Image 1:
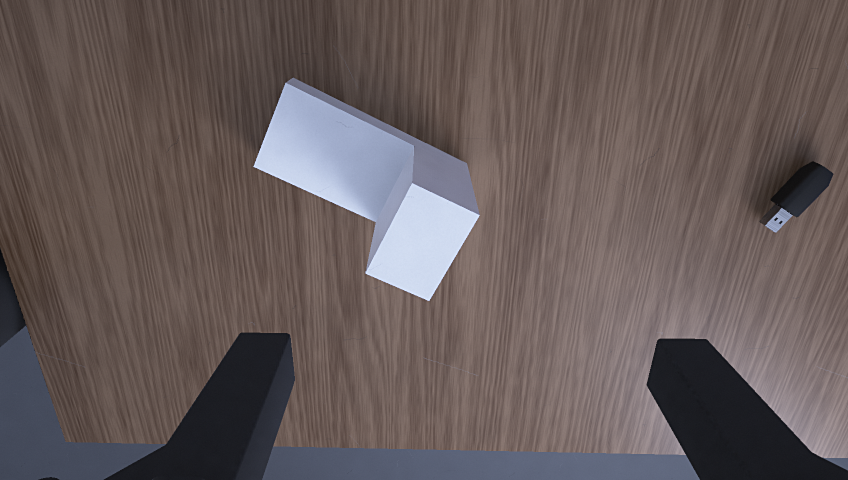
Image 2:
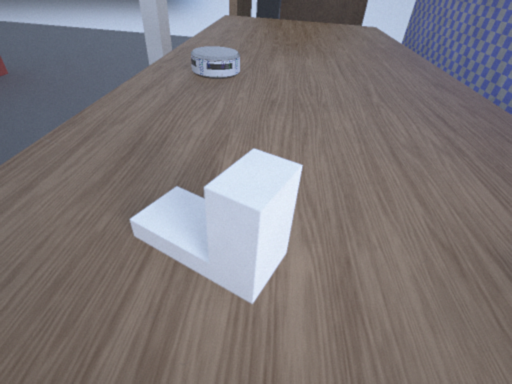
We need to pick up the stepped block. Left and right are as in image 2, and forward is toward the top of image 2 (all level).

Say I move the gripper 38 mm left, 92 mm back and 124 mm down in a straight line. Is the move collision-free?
Yes.
